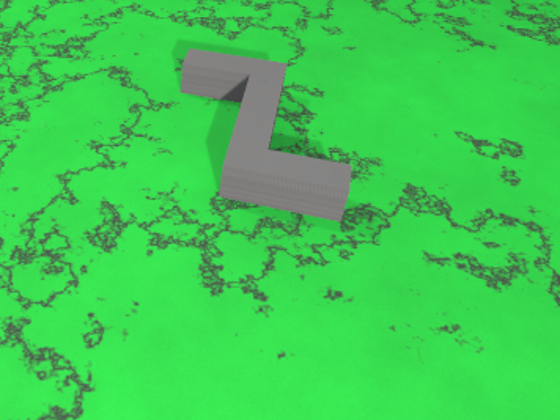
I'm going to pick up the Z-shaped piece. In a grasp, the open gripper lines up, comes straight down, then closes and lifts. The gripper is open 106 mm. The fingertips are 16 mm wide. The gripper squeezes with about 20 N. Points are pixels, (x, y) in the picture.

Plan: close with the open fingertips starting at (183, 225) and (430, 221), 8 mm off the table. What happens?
It slips out as the fingers close.
